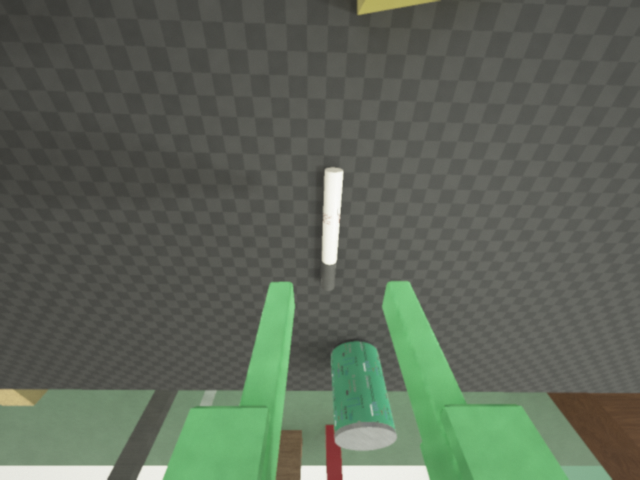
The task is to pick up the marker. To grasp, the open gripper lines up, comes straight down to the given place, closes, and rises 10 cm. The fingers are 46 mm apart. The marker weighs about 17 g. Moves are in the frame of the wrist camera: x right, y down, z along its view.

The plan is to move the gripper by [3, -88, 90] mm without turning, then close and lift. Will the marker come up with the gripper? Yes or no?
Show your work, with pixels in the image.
Open fingertips: [308, 173] and [359, 172]
Their height above the table: 7 mm
Way in: clear.
The fingers overlap it by 9 mm from their tips.
Width at the pads: 15 mm
Once gripped, the pads press on it head-on.
Weight: about 17 g
Center of mass: [330, 237], 66 mm horizontally from the middle of where it's gripped
The pads can hold that.
Answer: Yes

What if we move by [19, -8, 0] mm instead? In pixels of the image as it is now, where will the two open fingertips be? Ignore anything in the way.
[330, 280] and [421, 279]

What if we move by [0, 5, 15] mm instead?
[296, 297] and [377, 297]

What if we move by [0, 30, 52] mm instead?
[301, 318] and [364, 318]

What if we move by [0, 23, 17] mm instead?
[297, 328] and [376, 327]

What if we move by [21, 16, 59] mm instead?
[329, 297] and [390, 297]

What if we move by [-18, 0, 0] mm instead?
[257, 294] and [347, 294]

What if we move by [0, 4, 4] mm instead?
[294, 300] and [382, 300]
